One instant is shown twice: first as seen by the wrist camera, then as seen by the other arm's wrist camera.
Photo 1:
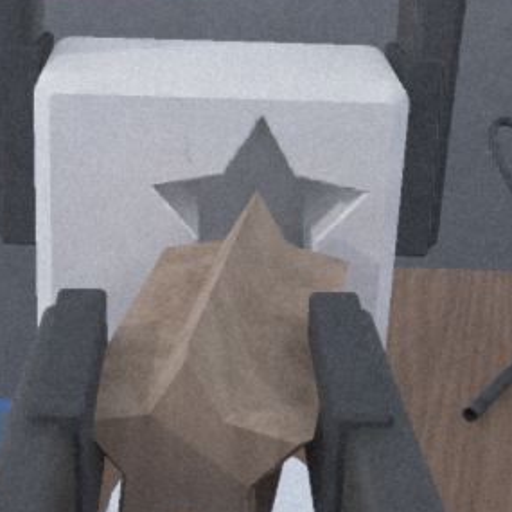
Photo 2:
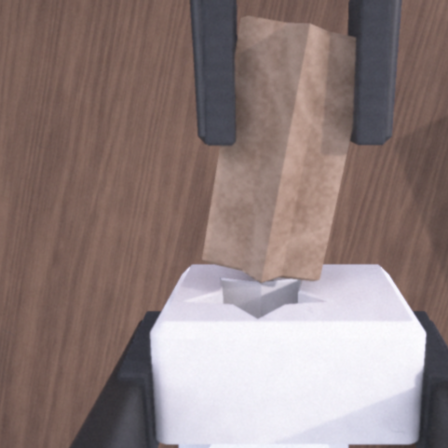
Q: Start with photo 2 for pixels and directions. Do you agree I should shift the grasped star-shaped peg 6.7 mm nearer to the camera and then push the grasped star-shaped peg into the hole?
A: Not yet. Swing the grasped star-shaped peg's back end 10.7° to the left, pivoting on its tip. Then make that move, and guide it straight in.
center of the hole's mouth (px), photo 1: [257, 223]
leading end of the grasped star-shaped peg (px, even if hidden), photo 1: [255, 280]
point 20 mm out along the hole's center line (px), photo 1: [264, 283]
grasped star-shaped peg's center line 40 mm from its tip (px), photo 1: [200, 427]
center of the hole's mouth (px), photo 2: [260, 294]
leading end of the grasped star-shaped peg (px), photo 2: [260, 267]
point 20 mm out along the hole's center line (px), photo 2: [259, 194]
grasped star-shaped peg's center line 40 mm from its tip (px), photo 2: [297, 70]
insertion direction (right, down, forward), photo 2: [0.00, 0.96, 0.27]
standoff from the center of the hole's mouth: 3.8 mm
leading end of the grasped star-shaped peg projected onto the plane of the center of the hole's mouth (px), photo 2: [260, 284]
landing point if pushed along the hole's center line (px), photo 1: [254, 269]
